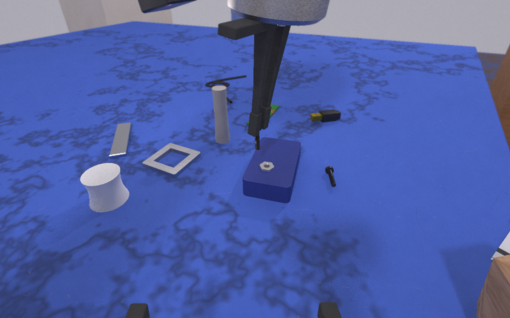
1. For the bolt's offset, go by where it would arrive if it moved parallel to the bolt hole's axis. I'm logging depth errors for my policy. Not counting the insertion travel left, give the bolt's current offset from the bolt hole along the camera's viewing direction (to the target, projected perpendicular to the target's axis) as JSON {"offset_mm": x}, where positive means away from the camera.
{"offset_mm": 5.2}
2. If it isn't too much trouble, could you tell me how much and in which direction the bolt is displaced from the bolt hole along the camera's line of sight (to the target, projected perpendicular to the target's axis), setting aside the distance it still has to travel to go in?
5.2 mm away from the camera
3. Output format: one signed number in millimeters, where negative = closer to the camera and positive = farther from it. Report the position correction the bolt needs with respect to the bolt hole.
-5.2
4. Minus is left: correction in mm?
8.0 mm
